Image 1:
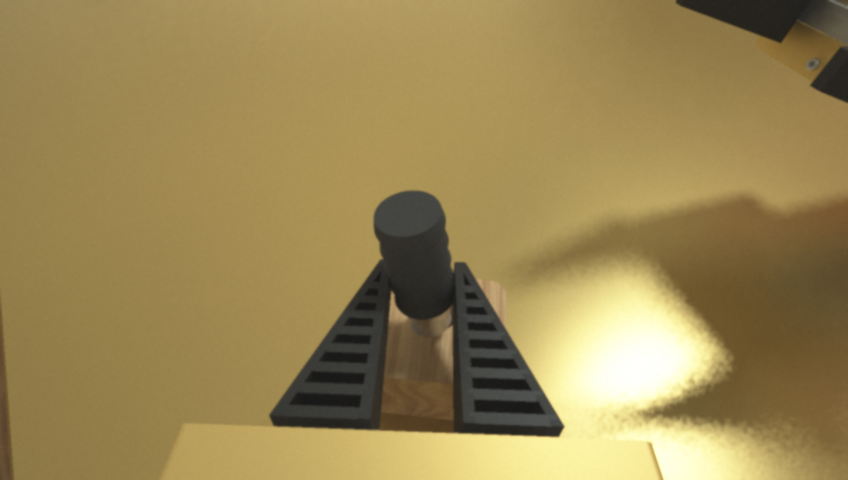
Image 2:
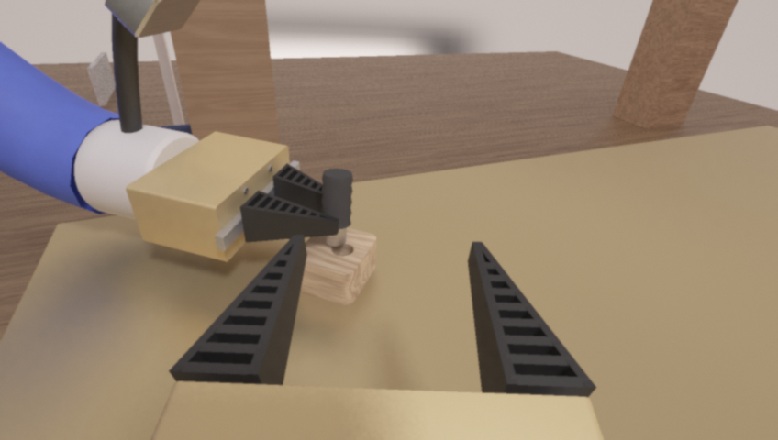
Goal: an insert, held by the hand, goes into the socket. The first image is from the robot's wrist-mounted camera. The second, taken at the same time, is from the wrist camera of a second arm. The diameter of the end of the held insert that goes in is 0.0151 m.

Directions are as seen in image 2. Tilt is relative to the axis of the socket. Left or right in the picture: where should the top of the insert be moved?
Left

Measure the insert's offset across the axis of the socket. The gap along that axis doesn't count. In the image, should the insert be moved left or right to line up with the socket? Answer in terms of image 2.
Right

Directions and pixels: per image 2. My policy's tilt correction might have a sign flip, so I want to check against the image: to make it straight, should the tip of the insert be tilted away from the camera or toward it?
The tip should be tilted away from the camera.

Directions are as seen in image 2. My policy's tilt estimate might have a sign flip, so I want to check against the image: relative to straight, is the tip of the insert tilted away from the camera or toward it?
The tip is tilted toward the camera.

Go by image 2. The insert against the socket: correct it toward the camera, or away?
toward the camera

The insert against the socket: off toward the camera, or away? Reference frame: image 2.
away
